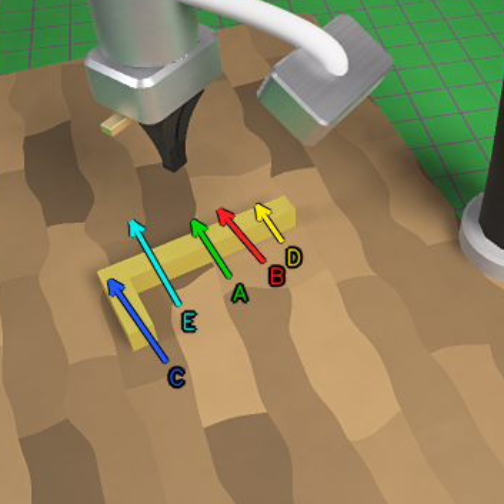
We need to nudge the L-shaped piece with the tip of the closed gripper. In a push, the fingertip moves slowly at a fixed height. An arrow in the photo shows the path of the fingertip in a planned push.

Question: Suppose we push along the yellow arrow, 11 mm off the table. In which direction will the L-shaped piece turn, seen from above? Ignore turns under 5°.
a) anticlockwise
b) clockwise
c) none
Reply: a
